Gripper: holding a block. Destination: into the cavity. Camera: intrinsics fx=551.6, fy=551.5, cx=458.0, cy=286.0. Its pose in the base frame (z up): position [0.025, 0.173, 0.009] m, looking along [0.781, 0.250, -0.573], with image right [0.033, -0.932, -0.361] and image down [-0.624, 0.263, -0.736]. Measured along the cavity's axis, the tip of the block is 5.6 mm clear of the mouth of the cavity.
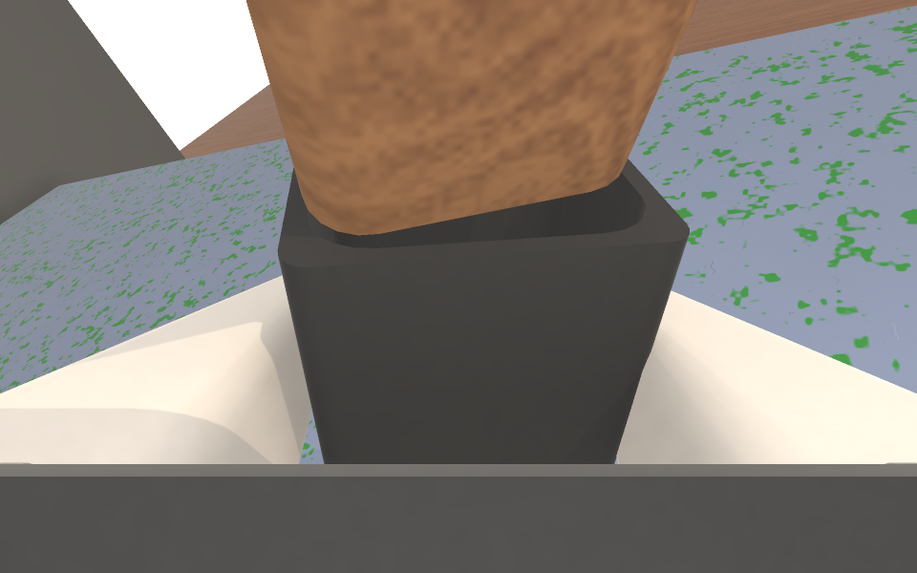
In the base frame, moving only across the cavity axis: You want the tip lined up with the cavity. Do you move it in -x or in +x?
-x

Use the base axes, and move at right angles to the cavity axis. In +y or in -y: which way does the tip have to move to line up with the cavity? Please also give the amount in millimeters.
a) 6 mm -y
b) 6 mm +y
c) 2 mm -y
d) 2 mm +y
c

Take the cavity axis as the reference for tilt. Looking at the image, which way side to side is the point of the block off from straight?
Left

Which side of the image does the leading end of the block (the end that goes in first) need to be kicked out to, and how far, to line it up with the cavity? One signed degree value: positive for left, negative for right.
-2°

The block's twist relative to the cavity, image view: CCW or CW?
CCW

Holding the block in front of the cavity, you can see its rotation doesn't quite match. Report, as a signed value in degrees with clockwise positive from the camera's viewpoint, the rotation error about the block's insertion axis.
-9 degrees

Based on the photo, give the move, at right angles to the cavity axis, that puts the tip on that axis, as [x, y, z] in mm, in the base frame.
[-0.9, -2.1, -0.8]

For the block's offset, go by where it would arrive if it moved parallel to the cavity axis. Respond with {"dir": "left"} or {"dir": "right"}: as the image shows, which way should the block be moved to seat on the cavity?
{"dir": "right"}

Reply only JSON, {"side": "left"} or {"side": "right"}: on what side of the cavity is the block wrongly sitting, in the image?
{"side": "left"}

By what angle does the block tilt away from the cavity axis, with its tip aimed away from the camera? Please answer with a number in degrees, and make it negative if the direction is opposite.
21

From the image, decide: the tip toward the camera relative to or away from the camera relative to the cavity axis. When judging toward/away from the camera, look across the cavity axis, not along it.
away

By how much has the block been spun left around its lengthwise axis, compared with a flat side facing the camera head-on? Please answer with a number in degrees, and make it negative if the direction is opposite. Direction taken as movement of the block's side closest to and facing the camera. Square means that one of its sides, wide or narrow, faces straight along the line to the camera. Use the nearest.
-17
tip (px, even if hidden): (442, 98)
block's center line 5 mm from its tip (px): (443, 51)
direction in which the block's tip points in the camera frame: [-0.06, 0.51, 0.86]
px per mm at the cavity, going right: 10.3
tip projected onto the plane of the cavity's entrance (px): (441, 155)
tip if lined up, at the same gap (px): (466, 102)
